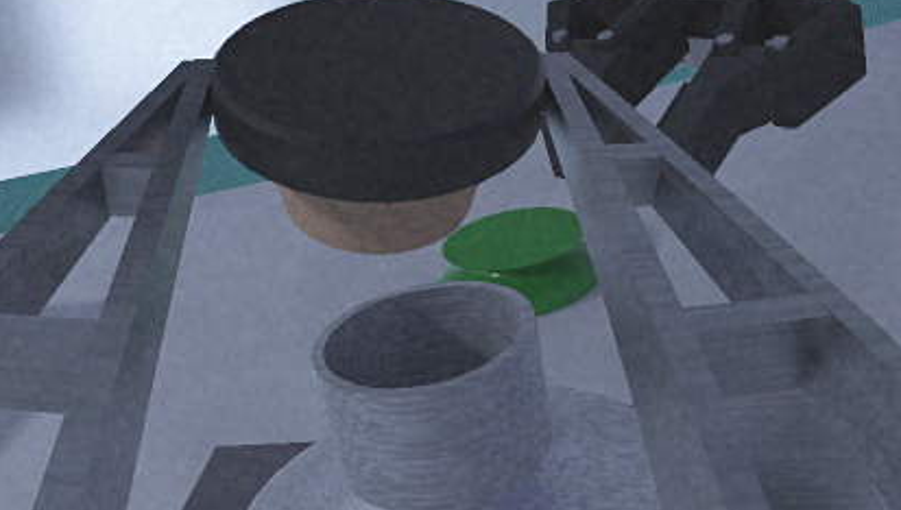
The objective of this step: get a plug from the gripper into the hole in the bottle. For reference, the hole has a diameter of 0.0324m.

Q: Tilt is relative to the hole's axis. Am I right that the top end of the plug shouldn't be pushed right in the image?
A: Yes
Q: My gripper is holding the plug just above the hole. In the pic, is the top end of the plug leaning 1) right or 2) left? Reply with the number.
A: 1
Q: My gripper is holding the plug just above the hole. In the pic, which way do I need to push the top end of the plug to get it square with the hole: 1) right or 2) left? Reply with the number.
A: 2
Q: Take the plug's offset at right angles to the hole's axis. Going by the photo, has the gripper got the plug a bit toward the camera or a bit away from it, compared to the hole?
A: A bit toward the camera, 4.5 mm.
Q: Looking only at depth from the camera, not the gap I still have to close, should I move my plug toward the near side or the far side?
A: Toward the far side.
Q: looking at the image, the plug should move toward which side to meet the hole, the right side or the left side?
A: the right side
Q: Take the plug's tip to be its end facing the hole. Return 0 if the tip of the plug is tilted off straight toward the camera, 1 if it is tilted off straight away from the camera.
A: 1
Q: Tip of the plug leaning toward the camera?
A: No
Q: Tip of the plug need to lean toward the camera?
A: Yes
